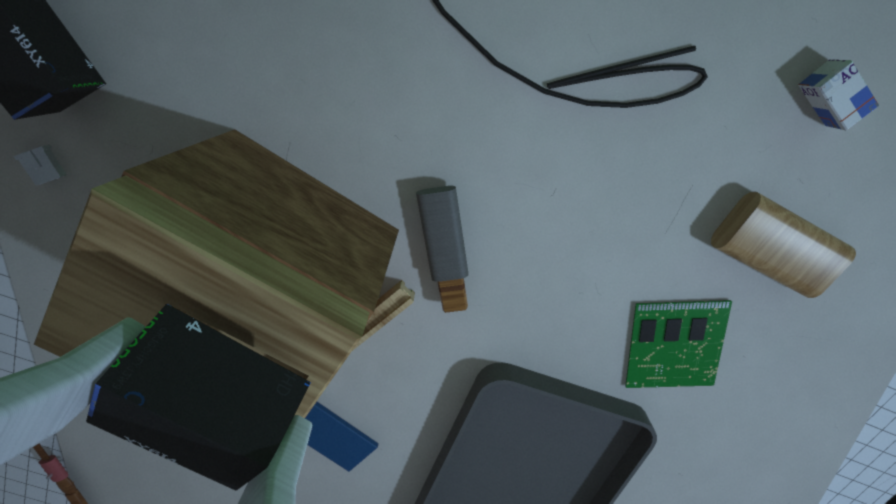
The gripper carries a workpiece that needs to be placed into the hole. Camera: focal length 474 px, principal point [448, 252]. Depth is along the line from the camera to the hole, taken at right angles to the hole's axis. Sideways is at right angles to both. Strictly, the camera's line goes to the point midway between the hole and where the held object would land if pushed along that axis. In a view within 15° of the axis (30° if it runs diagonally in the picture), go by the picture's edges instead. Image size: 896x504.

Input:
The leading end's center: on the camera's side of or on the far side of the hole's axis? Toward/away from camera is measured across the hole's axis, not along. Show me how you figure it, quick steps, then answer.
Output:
Leading end at [228, 362], hole at [223, 374]
Gap along the axis ≈ 12.4 mm
Pushed straight in, it lands at [245, 339]
Its miss has a component of 41.1 px towards the camera
Scale that way ≈ 2.36 px/mm
Offset = 41.1 / 2.36 = 17.4 mm
Final answer: camera's side

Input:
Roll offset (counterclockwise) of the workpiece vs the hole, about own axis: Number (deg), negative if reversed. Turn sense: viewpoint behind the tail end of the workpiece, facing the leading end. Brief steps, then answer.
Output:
Across its leading end, its midline runs from [159, 325] to [292, 396]
Matched to the hole, that would run from [158, 327] to [294, 395]
So it's rolled about 4° clockwise
Final answer: -4

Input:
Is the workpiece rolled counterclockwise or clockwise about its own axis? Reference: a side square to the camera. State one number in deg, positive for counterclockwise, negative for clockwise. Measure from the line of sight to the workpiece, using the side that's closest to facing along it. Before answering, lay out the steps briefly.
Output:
Across its leading end, its midline runs from [159, 325] to [292, 396]
Square to the camera, that would run from [159, 326] to [293, 396]
So it's rolled about 1° clockwise
Final answer: -1

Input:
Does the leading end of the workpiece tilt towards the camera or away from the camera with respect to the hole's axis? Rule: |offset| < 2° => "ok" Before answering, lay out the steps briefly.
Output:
If it were straight, the workpiece would be seen about 43° from end-on
It's seen about 65° from end-on
Its tail end leans 65 - 43 = 22° away from the camera, so its leading end points towards the camera
Final answer: towards

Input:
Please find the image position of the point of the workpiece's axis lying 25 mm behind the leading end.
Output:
[178, 438]

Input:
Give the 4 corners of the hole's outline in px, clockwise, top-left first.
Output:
[172, 305], [309, 375], [268, 435], [138, 373]

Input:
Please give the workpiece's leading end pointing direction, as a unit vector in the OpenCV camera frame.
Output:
[0.22, -0.65, 0.73]

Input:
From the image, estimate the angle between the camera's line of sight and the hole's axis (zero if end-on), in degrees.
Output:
45°
